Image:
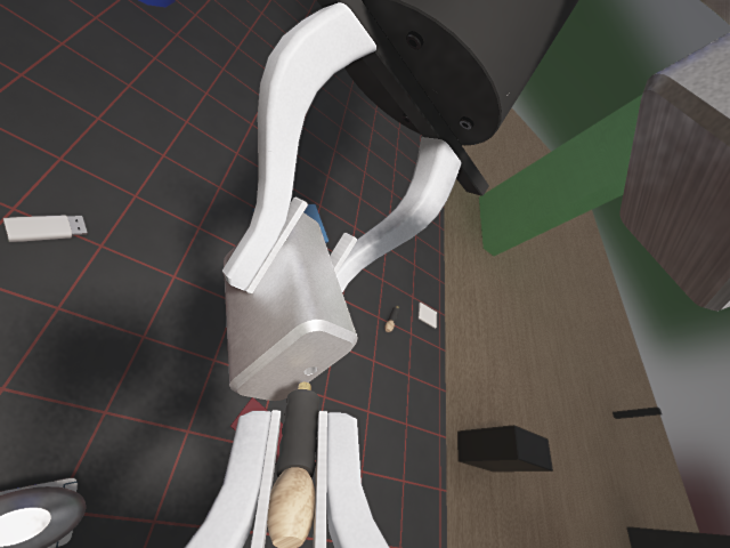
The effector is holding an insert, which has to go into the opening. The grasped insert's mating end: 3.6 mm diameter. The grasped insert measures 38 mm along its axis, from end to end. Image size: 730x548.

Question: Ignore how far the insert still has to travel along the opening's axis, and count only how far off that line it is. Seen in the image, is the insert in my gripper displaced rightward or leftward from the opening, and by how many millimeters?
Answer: Leftward, 2.7 mm

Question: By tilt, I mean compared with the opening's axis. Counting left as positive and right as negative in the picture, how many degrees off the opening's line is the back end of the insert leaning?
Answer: 14°

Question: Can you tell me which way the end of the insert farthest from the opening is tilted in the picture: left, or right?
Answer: Left

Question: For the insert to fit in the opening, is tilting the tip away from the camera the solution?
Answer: No

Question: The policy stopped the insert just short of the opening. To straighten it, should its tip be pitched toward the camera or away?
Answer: Its tip should be pitched toward the camera.
